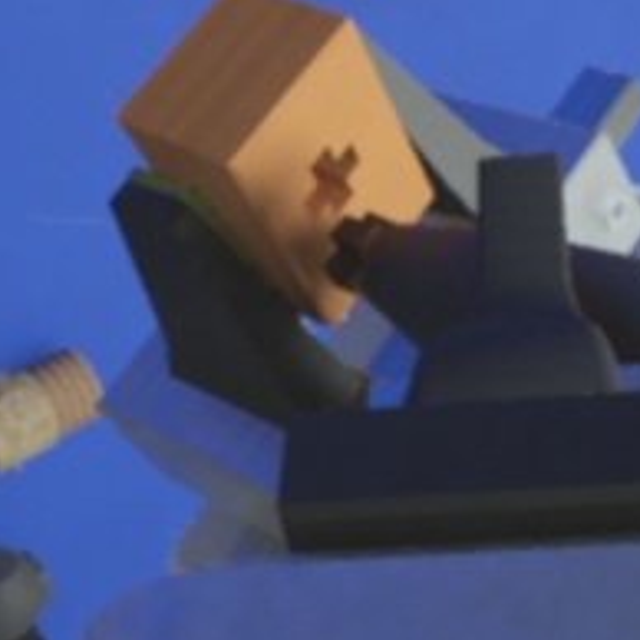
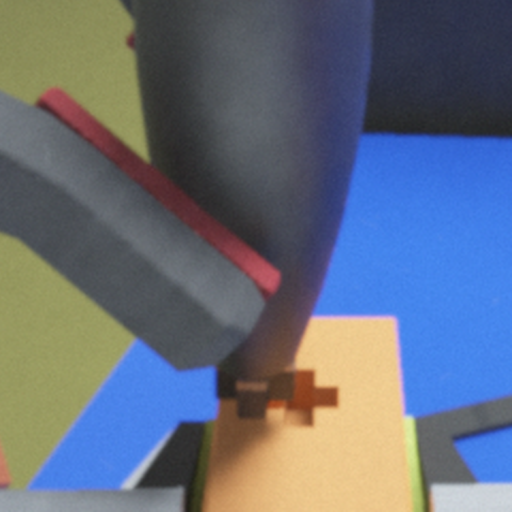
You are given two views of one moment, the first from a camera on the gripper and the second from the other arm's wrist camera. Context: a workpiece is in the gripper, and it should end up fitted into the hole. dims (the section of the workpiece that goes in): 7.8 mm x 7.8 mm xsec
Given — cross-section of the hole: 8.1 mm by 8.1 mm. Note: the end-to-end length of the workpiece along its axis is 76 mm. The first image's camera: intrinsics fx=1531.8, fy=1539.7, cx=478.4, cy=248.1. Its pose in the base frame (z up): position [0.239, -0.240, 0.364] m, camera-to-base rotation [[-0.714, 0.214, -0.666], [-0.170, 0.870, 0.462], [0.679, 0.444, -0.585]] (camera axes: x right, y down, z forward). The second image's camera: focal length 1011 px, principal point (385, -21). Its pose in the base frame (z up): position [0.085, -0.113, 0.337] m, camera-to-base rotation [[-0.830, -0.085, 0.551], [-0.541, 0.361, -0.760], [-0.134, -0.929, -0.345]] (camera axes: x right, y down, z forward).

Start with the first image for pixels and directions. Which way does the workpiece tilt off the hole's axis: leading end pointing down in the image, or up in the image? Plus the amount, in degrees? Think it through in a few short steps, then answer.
Leading end at (348, 246)
10 mm back along its center line: (427, 281)
If it were straight, that would be at (427, 281)
The difference has a component of 0.0 px down in the image
At about 10.52 px/mm, that's 0.0 / 10.52 = 0.0 mm
Its rear end leans asin(0.0 / 10) = 0° that way
Answer: 0 degrees
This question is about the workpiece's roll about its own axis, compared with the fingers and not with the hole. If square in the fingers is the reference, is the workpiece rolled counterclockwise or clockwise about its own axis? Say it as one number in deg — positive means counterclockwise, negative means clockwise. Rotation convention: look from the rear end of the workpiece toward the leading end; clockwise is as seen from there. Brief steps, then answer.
Across its leading end, its midline runs from (325, 276) to (371, 217)
Square in the fingers, that would run from (322, 269) to (373, 224)
So it's rolled about 15° counterclockwise
Answer: 15
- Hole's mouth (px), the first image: (332, 181)
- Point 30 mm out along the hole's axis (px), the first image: (582, 286)
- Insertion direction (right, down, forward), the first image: [-0.80, -0.33, 0.50]
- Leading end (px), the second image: (255, 390)
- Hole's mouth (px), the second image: (300, 397)
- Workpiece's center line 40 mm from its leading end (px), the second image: (254, 24)
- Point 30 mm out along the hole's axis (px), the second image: (304, 148)
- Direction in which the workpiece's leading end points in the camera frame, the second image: [-0.04, 0.93, 0.37]
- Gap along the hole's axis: 4.1 mm
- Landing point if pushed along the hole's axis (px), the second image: (256, 421)
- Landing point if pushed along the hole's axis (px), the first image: (317, 233)
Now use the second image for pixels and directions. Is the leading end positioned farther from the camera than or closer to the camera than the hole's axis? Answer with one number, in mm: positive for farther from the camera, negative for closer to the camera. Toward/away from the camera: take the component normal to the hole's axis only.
-3.0
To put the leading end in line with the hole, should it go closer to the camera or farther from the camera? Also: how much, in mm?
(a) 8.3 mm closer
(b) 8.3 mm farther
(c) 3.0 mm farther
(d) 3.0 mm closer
c
